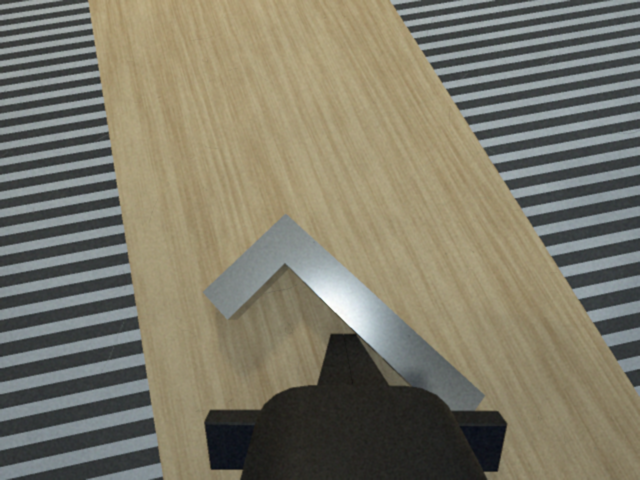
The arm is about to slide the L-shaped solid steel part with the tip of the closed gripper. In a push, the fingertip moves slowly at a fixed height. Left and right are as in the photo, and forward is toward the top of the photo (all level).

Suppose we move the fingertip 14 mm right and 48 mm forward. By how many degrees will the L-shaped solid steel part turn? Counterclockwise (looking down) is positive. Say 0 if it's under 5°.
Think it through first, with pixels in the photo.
The push goes from (342, 347) to (365, 260).
In the photo, it goes mostly up.
The center of mass is at (333, 303).
The push's line passes right of the center of mass.
Pushing up, right of the center of mass, turns it counterclockwise.
Answer: 38
